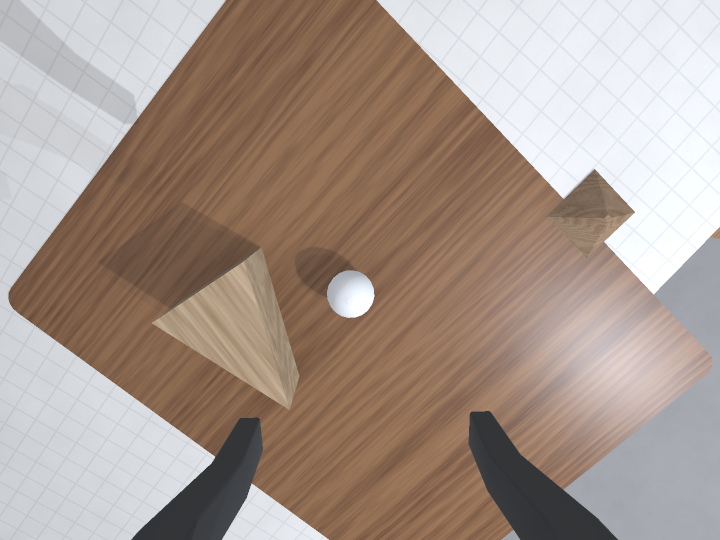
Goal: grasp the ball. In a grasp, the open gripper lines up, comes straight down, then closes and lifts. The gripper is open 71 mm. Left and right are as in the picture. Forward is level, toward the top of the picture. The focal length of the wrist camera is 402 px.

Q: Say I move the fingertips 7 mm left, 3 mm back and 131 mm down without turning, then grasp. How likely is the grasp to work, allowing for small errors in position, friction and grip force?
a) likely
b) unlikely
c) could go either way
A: c
